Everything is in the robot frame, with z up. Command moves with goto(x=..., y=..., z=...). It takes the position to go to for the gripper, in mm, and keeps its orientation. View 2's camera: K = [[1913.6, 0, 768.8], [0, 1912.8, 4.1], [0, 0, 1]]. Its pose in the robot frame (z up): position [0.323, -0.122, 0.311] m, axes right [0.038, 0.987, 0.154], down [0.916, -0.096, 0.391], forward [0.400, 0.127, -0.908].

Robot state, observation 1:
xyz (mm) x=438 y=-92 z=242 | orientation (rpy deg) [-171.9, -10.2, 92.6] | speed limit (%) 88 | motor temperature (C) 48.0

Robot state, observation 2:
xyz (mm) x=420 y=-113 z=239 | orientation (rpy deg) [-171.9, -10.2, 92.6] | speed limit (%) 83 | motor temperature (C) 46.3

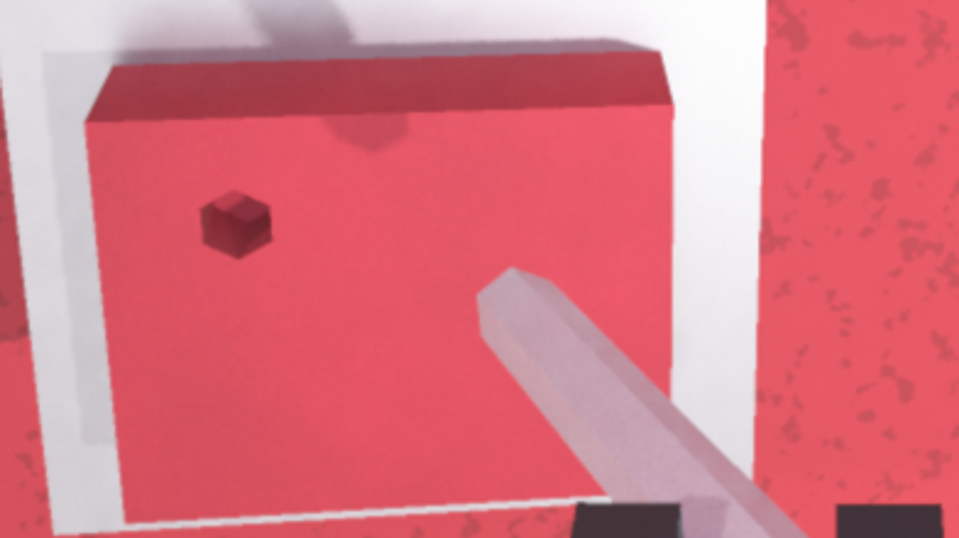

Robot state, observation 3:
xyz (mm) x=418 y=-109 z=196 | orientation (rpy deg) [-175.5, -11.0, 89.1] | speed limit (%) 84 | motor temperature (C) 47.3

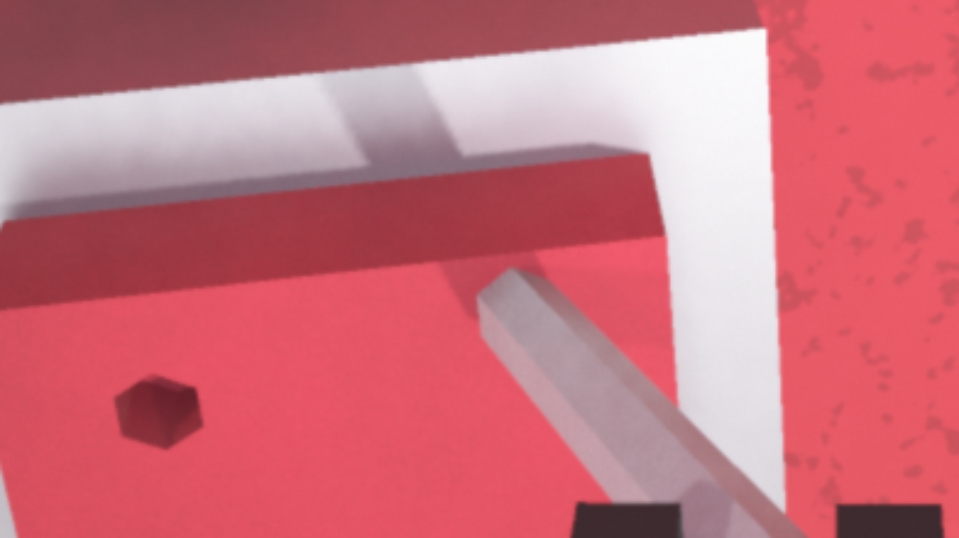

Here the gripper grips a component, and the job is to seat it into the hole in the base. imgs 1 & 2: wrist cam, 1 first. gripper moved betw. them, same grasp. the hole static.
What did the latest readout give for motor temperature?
47.3 C
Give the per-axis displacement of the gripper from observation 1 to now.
x=-20 y=-17 z=-46
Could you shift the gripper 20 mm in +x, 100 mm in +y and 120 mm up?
goto(x=438, y=-9, z=316)
